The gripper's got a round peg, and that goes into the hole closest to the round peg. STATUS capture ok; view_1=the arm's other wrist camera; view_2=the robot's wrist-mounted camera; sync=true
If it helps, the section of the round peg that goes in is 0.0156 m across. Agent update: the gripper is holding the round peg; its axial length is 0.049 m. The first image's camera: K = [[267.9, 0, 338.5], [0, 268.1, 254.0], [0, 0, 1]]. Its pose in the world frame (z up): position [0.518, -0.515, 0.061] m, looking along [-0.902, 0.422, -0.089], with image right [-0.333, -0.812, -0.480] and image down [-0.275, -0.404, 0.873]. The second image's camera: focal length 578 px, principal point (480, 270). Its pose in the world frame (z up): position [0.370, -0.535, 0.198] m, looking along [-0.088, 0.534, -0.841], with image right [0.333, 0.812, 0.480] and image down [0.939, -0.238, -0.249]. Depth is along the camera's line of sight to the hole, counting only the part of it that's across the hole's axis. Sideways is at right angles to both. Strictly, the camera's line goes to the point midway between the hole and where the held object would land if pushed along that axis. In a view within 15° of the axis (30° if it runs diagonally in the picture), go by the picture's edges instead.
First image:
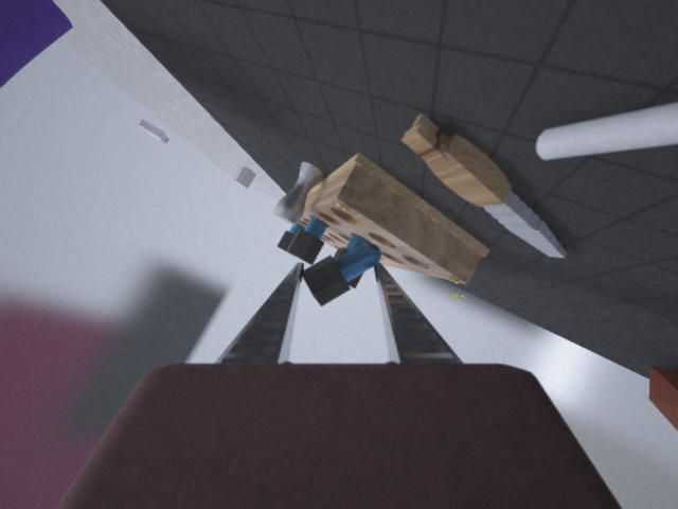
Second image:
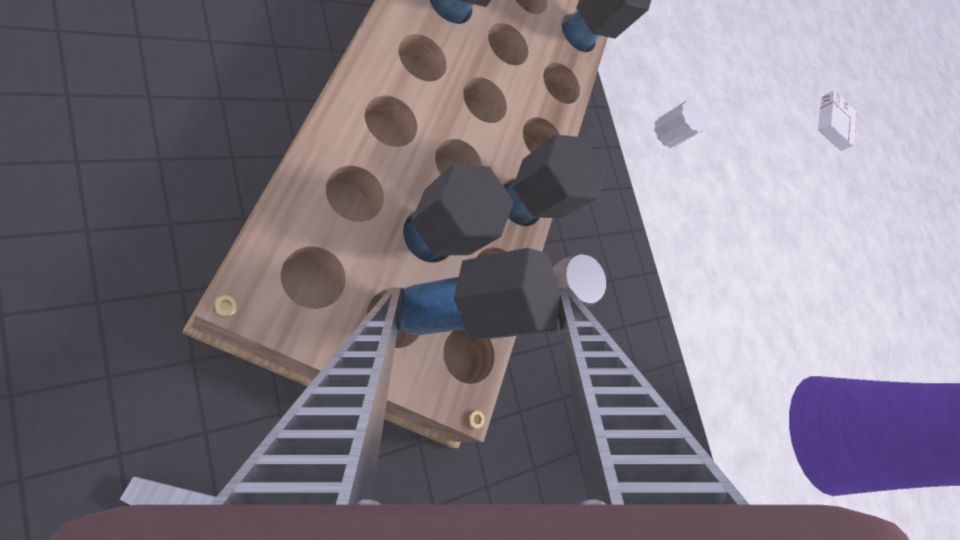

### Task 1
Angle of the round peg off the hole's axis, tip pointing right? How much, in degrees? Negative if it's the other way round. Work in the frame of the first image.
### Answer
31
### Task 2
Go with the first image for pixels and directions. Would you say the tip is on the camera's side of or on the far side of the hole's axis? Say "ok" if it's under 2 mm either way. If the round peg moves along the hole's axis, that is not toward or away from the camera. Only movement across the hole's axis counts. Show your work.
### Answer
The first image: tip at (379, 248), hole at (381, 240)
The second image: tip at (398, 312), hole at (395, 317)
Let g be the gap along the axis, d the offset away from the first image's camera, and s the offset to the right in the first image
s ≈ 1.2 mm
In the first image it looks 5.4 mm out along the axis: 0.98 g + 0.21 d = 5.4
In the second image it looks -1.0 mm across the axis (down is positive): -0.89 d - 0.45 s = -1.0
Solving: g = 5.4 mm, d = 0.5 mm
Answer: ok
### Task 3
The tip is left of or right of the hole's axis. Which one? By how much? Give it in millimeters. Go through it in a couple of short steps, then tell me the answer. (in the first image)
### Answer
Tip at (379, 248), hole at (381, 240)
Gap along the axis ≈ 5.4 mm
Pushed straight in, it lands at (383, 241)
Its miss has a component of 1.9 px right
Scale that way ≈ 1.59 px/mm
Offset = 1.9 / 1.59 = 1.2 mm
Answer: Right, 1.2 mm
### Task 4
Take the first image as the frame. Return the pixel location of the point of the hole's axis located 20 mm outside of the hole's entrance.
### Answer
(366, 268)
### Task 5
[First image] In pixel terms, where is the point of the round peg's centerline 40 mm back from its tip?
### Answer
(324, 281)
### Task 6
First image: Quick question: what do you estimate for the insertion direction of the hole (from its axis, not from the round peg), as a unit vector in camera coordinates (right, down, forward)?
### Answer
[0.48, -0.87, 0.09]
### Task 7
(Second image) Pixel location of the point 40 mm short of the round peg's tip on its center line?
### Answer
(512, 295)
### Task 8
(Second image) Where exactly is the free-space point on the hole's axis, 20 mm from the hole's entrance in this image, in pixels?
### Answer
(420, 305)
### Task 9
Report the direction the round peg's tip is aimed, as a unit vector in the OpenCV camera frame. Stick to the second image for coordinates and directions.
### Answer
[-0.86, 0.16, 0.48]
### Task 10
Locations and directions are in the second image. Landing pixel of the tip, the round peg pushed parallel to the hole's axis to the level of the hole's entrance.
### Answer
(392, 316)
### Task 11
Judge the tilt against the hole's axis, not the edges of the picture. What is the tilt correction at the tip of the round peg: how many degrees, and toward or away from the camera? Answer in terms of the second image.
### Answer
28° away from the camera
